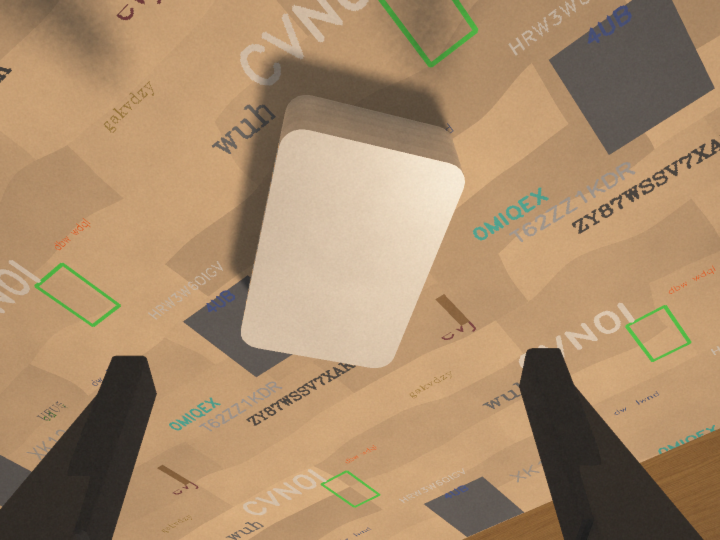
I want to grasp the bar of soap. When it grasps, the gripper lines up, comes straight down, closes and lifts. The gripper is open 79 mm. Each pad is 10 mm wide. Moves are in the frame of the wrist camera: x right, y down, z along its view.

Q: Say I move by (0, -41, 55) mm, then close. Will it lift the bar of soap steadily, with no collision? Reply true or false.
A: true

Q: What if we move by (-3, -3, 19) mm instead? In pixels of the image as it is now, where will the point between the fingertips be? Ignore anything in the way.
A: (327, 347)

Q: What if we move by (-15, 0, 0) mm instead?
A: (269, 369)

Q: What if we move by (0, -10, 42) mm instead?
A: (343, 313)
